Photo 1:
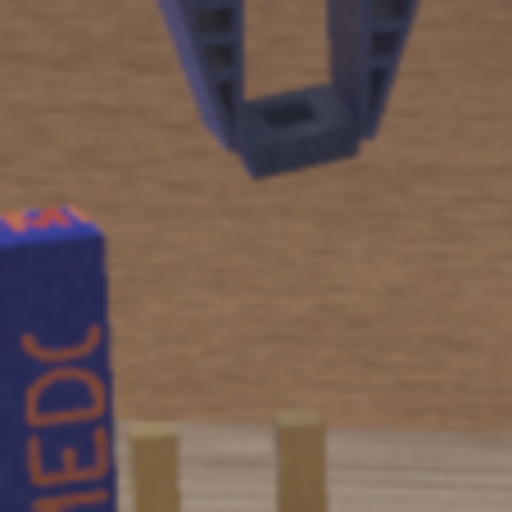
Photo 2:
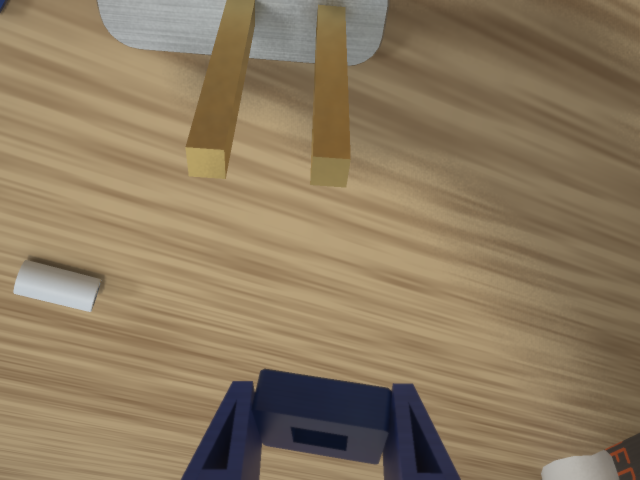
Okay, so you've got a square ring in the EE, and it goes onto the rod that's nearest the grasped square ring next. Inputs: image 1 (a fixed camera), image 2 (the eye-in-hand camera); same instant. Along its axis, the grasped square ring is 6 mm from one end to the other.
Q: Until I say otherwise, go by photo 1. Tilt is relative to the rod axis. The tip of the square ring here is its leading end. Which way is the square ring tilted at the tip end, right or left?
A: Right

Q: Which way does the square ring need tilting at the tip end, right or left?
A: Left

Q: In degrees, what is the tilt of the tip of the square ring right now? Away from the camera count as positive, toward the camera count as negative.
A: +10°

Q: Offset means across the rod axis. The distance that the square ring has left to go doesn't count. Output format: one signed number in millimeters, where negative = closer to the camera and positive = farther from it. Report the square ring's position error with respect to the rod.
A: -3.4

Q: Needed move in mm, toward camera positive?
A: -3.4 mm

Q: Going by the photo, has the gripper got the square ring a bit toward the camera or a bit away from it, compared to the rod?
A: A bit toward the camera, 3.4 mm.

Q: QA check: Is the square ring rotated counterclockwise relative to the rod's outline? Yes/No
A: Yes

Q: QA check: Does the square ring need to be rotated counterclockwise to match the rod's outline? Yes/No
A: No

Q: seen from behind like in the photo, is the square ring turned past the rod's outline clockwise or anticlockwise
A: anticlockwise
